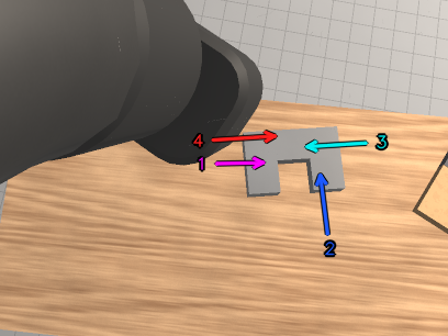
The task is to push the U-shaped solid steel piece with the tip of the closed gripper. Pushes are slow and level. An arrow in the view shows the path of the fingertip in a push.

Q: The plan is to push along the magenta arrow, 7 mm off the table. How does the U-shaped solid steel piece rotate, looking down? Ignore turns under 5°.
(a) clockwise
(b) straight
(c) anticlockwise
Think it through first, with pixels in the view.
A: The push goes from (216, 163) to (262, 162).
In the view, it goes mostly right.
The center of mass is at (291, 158).
The push's line passes through the center of mass.
Pushing right, through the center of mass, slides it with almost no turn.
Answer: b
